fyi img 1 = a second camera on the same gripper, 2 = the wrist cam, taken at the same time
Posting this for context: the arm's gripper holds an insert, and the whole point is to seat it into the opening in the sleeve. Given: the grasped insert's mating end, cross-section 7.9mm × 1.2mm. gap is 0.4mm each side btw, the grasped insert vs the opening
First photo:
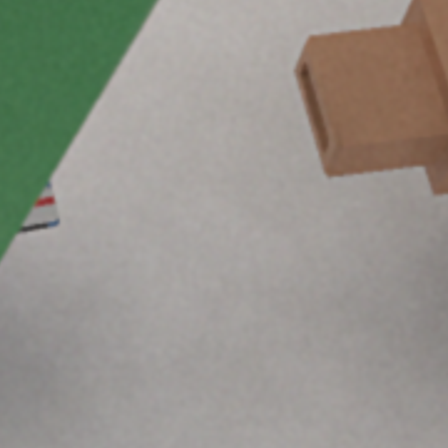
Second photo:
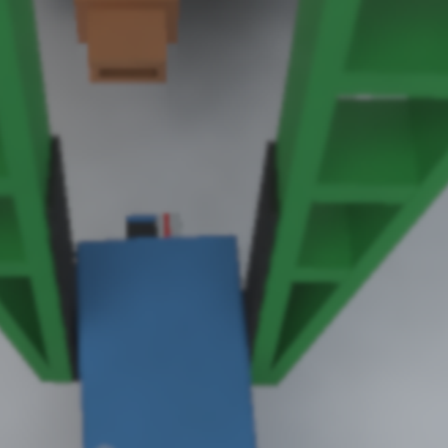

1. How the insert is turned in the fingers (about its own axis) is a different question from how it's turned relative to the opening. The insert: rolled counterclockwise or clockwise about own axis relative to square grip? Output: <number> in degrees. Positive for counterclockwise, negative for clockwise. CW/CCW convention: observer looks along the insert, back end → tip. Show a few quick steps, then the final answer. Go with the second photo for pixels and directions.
Across its tip, its midline runs from [125, 217] to [180, 215]
Square in the fingers, that would run from [125, 217] to [180, 215]
So it's rolled about 0°
So: 0
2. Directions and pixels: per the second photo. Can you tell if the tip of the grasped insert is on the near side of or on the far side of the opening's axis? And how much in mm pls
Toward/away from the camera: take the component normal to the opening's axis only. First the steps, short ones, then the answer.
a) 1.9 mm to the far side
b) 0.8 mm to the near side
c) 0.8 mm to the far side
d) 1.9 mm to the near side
The second photo: tip at [152, 216], opening at [127, 73]
The first photo: tip at [50, 184], opening at [314, 107]
Let g be the gap along the axis, d the offset away from the second photo's camera, and s the offset to the right in the second photo
s ≈ 3.4 mm
In the second photo it looks 19.1 mm out along the axis: 0.74 g + 0.67 d - 0.01 s = 19.1
In the first photo it looks 22.6 mm out along the axis: 0.94 g + 0.28 d - 0.18 s = 22.6
Solving: g = 24.1 mm, d = 1.9 mm
So: a
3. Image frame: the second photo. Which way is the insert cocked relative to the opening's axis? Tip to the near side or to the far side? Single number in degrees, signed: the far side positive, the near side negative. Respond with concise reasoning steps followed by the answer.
If it were straight, the insert would be seen about 56° from end-on
It's seen about 59° from end-on
Its back end leans 59 - 56 = 3° to the far side, so its tip points to the near side
So: -3
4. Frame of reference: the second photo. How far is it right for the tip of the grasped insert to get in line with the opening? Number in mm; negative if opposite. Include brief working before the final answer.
Tip at [152, 216], opening at [127, 73]
Gap along the axis ≈ 24.0 mm
Pushed straight in, it lands at [150, 82]
Its miss has a component of 22.5 px right
Scale that way ≈ 6.64 px/mm
Offset = 22.5 / 6.64 = 3.4 mm
So: -3.4
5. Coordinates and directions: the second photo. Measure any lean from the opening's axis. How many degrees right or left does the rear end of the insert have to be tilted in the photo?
2° left.
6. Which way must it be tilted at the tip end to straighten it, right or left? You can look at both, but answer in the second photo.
right
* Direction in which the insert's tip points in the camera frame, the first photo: [0.98, -0.18, -0.01]
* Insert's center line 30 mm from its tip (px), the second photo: [165, 414]
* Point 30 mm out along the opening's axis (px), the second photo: [128, 244]
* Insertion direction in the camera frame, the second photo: [-0.02, -0.93, 0.37]
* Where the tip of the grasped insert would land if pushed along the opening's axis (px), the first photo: [318, 152]
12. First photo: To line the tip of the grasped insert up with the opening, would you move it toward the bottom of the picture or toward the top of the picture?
Up
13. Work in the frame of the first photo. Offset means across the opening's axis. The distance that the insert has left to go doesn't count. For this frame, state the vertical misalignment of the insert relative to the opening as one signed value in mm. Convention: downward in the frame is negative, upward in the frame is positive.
-4.0 mm
